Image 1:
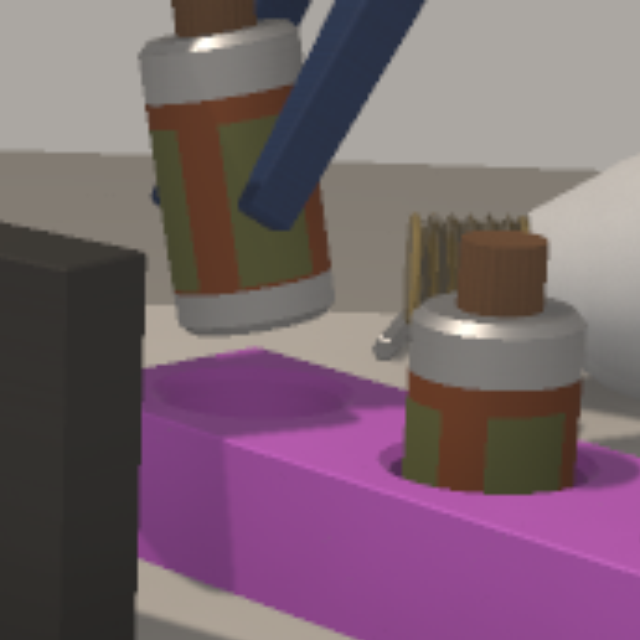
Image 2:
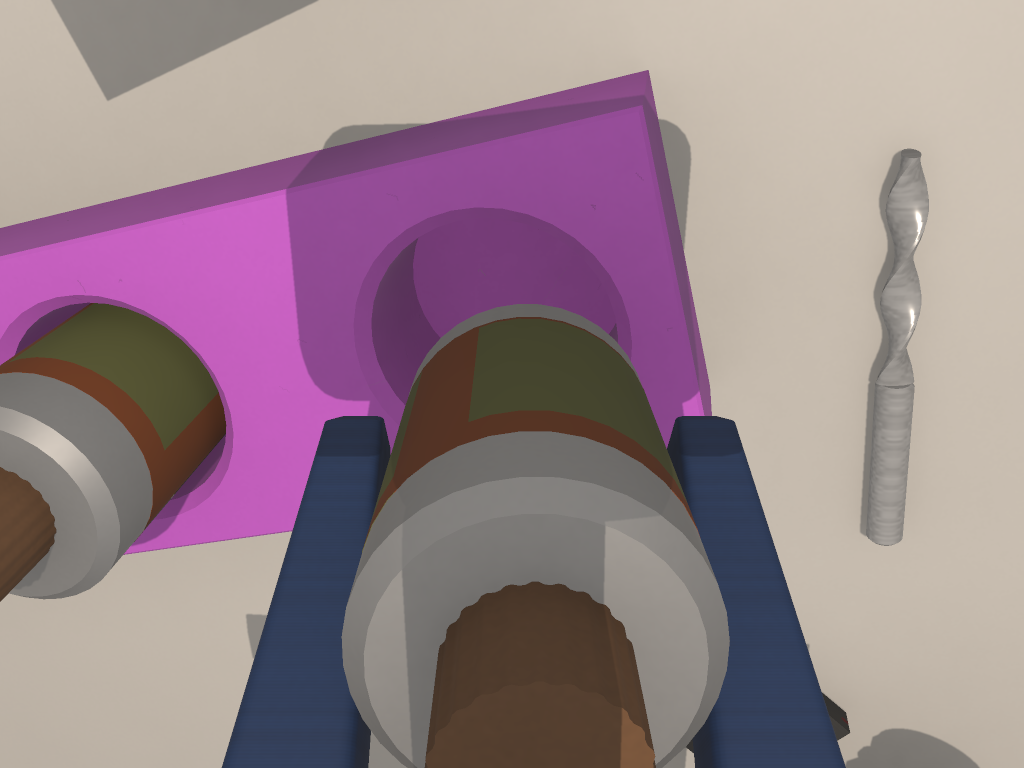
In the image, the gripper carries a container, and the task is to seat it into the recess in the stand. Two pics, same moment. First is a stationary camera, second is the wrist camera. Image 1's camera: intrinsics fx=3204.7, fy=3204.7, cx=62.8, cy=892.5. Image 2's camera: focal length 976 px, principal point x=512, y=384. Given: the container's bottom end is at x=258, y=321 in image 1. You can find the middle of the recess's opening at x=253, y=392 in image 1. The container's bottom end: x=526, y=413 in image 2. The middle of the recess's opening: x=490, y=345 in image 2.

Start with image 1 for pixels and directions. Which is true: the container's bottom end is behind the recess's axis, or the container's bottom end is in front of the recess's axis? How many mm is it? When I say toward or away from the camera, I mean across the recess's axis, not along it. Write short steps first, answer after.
Image 1: leading end at x=258, y=321, recess at x=253, y=392
Image 2: leading end at x=526, y=413, recess at x=490, y=345
Let g be the gap along the axis, d the offset away from image 1's camera, and s the offset to the right in image 1
s ≈ 0.3 mm
In image 1 it looks 13.4 mm out along the axis: 0.97 g + 0.25 d = 13.4
In image 2 it looks 7.8 mm across the axis (right is positive): 0.99 d - 0.13 s = 7.8
Solving: g = 11.8 mm, d = 7.9 mm
Answer: behind, 7.9 mm
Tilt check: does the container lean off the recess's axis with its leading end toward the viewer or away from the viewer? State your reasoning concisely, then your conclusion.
If it were straight, the container would be seen about 77° from end-on
It's seen about 81° from end-on
Its tail end leans 81 - 77 = 4° away from the viewer, so its leading end points toward the viewer
Answer: toward
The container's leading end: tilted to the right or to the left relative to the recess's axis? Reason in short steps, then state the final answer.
Leading end at x=258, y=321
50 mm back along its center line: x=220, y=56
If it were straight, that would be at x=269, y=55
The difference has a component of 49.3 px to the left
At about 5.37 px/mm, that's 49.3 / 5.37 = 9.2 mm
Its tail end leans asin(9.2 / 50) = 11° that way, so its leading end points to the right
Answer: right
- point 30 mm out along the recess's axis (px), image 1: x=260, y=235
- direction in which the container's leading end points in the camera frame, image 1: [0.16, 0.94, 0.31]
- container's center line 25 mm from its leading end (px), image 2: x=529, y=498
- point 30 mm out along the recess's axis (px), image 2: x=444, y=453
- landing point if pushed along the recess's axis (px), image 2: x=537, y=374
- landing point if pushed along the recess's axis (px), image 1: x=255, y=381
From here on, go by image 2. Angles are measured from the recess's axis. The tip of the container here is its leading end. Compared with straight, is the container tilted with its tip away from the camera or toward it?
It's tilted with its tip away from the camera.
